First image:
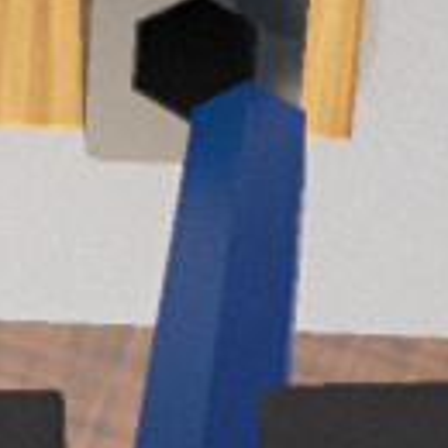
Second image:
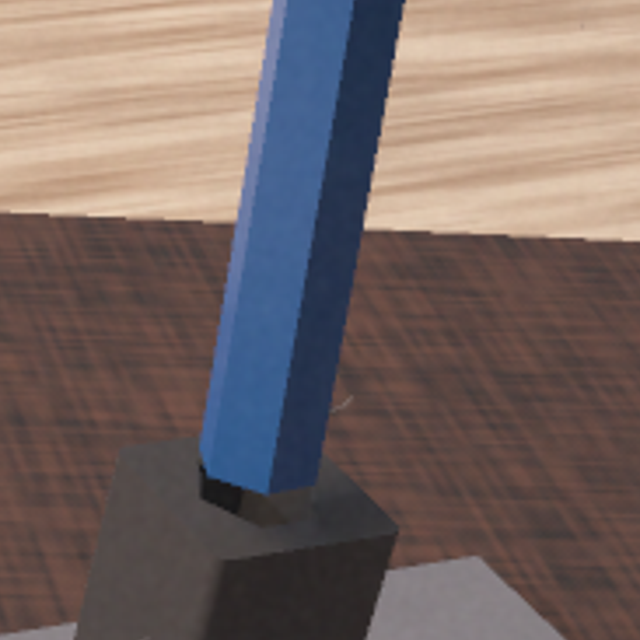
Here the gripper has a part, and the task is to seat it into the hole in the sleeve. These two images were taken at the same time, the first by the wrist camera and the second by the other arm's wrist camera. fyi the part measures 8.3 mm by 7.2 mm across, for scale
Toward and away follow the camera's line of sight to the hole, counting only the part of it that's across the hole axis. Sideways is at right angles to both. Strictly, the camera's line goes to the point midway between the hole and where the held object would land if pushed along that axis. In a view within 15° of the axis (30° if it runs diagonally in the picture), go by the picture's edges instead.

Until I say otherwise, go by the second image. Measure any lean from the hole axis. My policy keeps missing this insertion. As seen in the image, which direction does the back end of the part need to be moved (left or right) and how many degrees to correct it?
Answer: Right, 5 degrees

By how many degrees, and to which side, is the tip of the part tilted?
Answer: 5° to the right

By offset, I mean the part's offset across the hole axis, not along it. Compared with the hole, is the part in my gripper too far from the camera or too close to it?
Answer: It's too close to the camera.

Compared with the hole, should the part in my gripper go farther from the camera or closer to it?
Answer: It should go farther from the camera.

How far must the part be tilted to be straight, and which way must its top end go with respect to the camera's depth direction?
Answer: 6 degrees, top end toward the camera

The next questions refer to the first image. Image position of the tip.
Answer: (250, 140)

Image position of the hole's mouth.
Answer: (197, 57)

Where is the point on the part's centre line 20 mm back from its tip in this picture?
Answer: (231, 289)

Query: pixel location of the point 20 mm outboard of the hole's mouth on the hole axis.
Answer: (216, 198)

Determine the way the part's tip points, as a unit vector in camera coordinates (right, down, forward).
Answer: [0.10, -0.30, 0.95]

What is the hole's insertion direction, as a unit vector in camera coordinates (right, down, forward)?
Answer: [-0.02, -0.31, 0.95]

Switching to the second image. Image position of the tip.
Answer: (257, 466)

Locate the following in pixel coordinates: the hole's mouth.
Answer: (257, 489)

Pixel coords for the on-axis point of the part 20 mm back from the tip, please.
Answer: (304, 194)

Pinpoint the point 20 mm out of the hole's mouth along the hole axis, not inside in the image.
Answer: (324, 244)

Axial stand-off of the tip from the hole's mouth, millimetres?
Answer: 4.7 mm

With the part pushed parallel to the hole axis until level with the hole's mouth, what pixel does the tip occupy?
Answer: (241, 522)

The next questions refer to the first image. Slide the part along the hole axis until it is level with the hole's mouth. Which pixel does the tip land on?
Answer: (244, 108)

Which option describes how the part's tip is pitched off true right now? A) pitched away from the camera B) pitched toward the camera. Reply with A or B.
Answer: A
